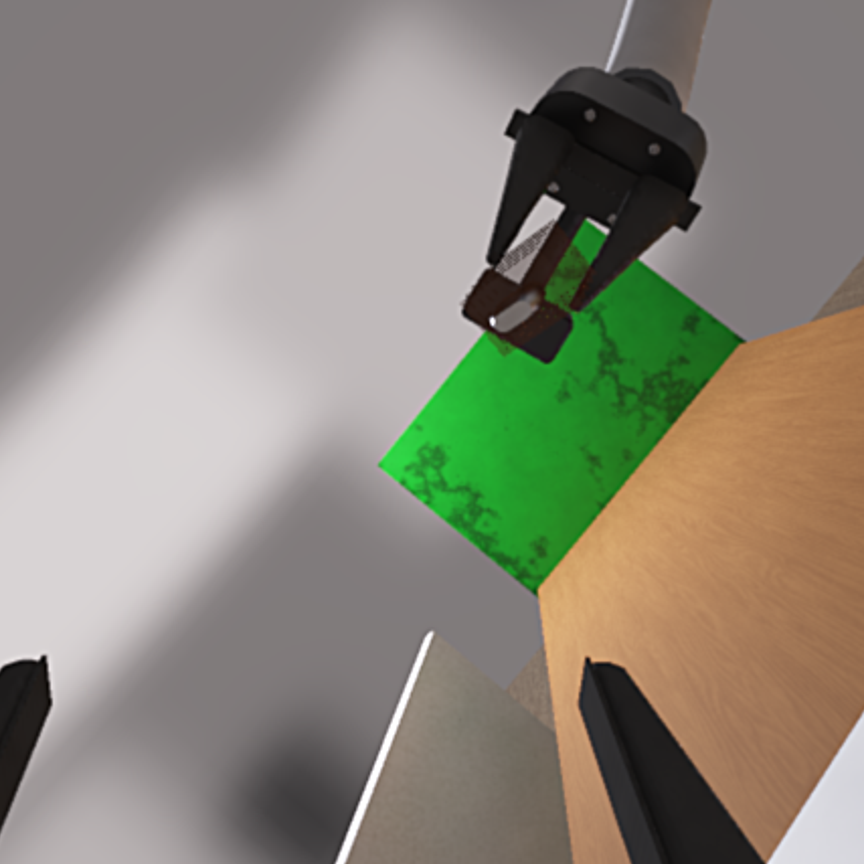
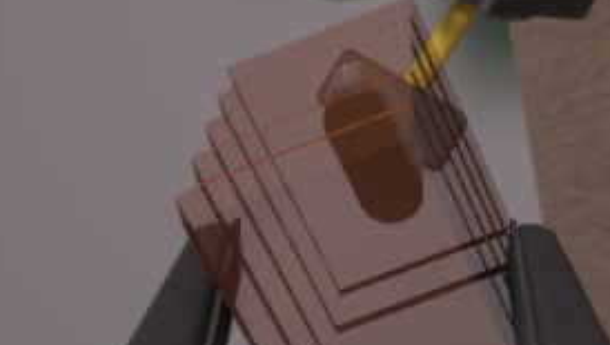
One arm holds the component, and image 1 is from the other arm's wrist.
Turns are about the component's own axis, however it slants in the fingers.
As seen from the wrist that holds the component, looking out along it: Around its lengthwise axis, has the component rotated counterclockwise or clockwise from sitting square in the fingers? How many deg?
24° counterclockwise
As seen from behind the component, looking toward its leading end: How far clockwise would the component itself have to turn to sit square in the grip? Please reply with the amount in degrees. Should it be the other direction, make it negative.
24
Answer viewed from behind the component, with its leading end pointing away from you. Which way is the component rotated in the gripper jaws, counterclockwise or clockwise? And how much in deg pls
24° counterclockwise
